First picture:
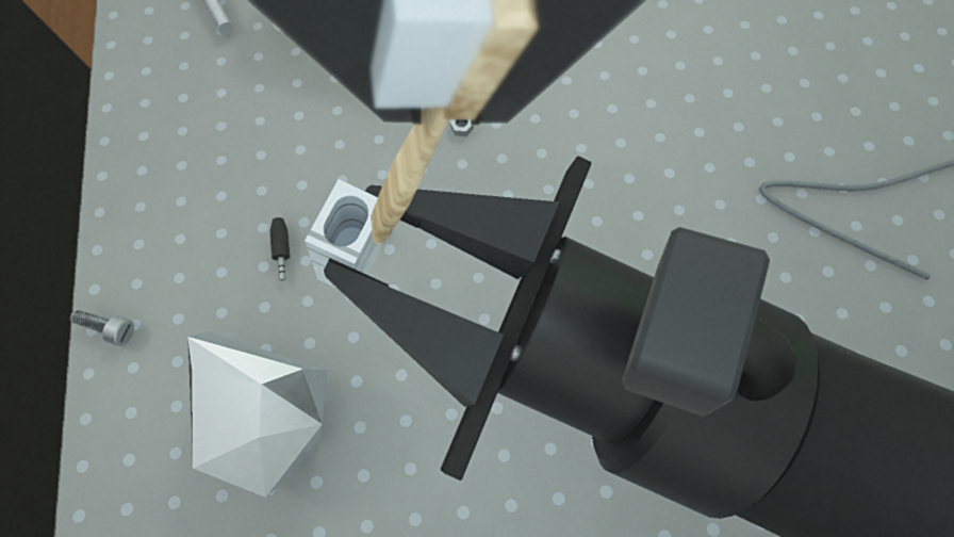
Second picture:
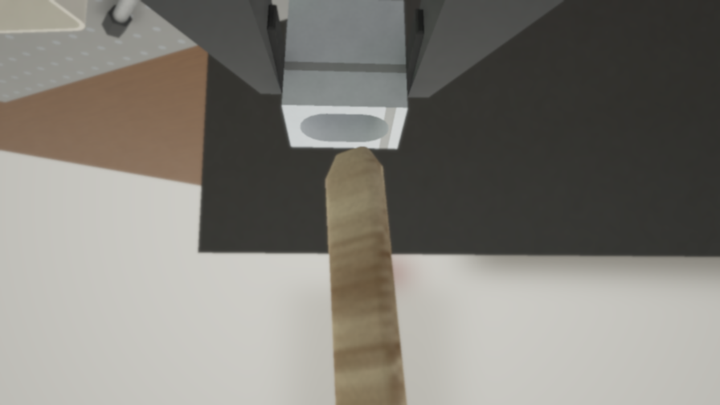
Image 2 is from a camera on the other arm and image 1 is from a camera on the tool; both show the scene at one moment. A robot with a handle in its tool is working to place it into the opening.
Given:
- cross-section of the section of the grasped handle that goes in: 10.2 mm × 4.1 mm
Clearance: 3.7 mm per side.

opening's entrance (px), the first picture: (346, 220)
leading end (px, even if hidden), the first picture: (377, 229)
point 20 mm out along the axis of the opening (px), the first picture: (344, 199)
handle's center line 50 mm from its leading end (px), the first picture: (398, 188)
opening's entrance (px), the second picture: (344, 128)
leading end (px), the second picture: (352, 153)
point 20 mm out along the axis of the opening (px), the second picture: (343, 225)
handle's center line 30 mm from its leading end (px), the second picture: (365, 335)
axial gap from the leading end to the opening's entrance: 10.7 mm
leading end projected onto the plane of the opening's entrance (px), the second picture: (352, 98)
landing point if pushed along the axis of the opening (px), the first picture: (376, 239)
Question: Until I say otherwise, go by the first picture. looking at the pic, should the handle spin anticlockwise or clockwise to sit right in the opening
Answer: clockwise
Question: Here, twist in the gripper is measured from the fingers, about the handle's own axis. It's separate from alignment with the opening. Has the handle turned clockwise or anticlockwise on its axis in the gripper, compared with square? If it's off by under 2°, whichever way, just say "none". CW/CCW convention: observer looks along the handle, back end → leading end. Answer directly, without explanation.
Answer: anticlockwise
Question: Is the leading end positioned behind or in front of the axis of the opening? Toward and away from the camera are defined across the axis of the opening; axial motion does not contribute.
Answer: in front
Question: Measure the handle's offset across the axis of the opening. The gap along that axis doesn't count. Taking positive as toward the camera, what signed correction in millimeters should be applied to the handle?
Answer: -6.2 mm
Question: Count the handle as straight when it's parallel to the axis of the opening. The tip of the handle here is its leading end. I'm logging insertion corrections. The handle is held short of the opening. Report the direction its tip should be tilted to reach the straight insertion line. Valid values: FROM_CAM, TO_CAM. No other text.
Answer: TO_CAM
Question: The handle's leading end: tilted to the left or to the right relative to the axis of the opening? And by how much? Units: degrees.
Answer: left, 4°
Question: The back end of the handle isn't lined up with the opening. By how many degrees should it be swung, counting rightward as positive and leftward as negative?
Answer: -4°
